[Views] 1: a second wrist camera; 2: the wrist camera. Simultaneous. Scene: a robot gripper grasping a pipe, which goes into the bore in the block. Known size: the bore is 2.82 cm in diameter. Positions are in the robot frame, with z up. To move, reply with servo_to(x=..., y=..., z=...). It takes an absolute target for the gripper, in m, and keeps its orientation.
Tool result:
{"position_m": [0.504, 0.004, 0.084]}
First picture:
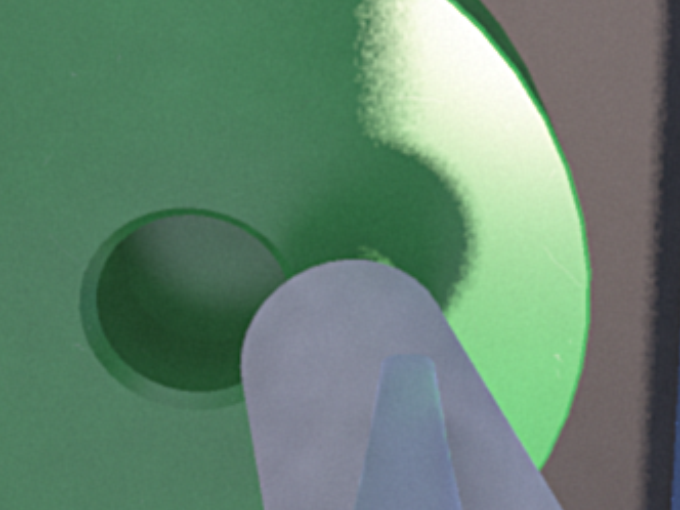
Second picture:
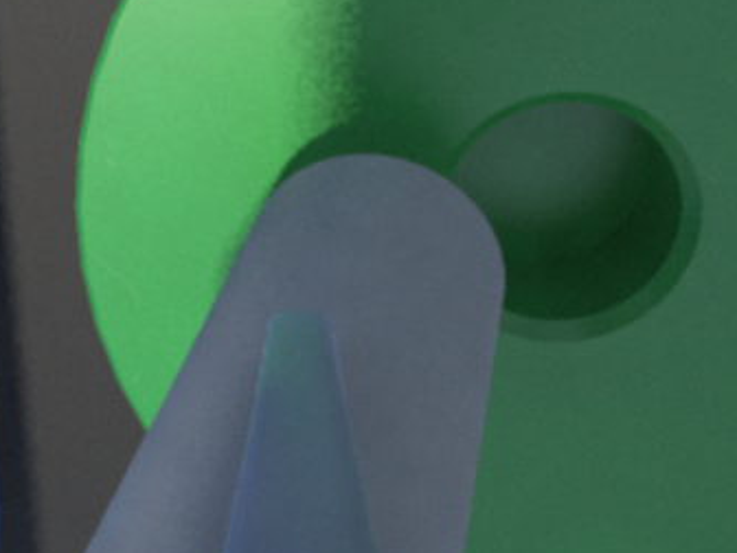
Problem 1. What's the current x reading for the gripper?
0.504 m
